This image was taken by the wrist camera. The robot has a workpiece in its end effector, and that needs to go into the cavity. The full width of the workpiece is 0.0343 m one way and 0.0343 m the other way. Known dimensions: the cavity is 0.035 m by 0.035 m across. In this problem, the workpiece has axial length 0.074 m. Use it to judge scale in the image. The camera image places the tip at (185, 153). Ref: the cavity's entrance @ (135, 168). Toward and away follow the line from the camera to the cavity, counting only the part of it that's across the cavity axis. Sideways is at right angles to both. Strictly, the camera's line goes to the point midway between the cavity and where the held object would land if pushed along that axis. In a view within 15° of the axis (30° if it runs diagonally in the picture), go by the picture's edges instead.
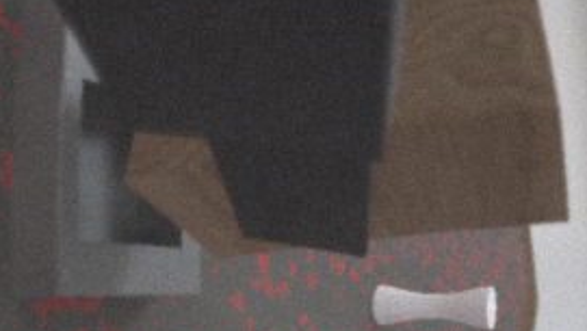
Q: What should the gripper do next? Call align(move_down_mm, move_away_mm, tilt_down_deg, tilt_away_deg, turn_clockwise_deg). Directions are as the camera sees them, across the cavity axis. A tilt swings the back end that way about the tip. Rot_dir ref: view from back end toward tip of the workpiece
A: align(1.4, 1.8, 4, -6, -22)
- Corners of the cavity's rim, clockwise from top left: (82, 77), (183, 111), (182, 248), (78, 240)
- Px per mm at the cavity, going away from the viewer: 2.9
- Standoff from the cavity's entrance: 1.57 cm
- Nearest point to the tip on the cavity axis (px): (191, 158)
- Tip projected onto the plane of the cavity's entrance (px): (129, 163)
